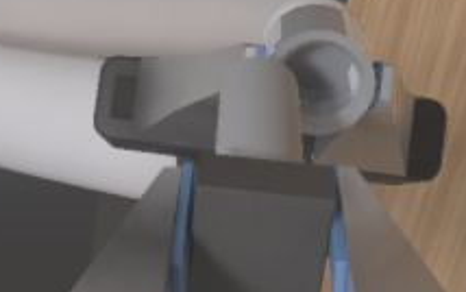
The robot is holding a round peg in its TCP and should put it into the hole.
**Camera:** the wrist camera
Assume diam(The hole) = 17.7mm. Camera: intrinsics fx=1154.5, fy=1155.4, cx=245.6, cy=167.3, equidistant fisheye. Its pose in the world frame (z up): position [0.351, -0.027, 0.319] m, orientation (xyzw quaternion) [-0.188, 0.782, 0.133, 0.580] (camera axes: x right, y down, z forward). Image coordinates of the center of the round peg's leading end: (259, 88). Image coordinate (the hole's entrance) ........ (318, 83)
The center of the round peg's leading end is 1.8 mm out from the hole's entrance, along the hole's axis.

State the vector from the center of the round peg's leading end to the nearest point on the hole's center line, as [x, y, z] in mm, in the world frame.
[-3.5, -2.5, -12.5]
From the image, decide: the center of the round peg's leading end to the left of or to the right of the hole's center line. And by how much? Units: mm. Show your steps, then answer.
Leading end at (259, 88), hole at (318, 83)
Gap along the axis ≈ 1.8 mm
Pushed straight in, it lands at (259, 85)
Its miss has a component of 59.5 px to the left
Scale that way ≈ 4.51 px/mm
Offset = 59.5 / 4.51 = 13.2 mm
Final answer: left, 13.2 mm
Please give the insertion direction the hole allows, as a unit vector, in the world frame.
[0.96, -0.02, -0.27]
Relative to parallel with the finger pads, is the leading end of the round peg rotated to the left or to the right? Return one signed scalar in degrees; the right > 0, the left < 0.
0
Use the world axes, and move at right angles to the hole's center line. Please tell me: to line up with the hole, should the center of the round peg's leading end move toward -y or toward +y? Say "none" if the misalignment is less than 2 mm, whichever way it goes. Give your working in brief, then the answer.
Move to the right ≈ 13.2 mm, along [-0.27, -0.21, -0.94]
Move away from the viewer ≈ 0.3 mm, along [-0.03, 0.98, -0.20]
y: 13.2 × -0.21 + 0.3 × 0.98 = -2.5 mm
Final answer: -y
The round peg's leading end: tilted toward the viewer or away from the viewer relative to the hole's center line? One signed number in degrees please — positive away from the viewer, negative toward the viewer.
0
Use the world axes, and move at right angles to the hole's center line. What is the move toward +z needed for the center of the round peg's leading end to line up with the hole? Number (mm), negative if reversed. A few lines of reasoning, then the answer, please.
Move to the right ≈ 13.2 mm, along [-0.27, -0.21, -0.94]
Move away from the viewer ≈ 0.3 mm, along [-0.03, 0.98, -0.20]
z: 13.2 × -0.94 + 0.3 × -0.2 = -12.5 mm
Final answer: -12.5
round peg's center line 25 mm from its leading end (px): (259, 137)
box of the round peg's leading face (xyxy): [228, 60, 290, 116]
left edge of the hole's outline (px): (279, 85)
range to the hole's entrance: 25.7 cm
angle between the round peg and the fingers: 0°
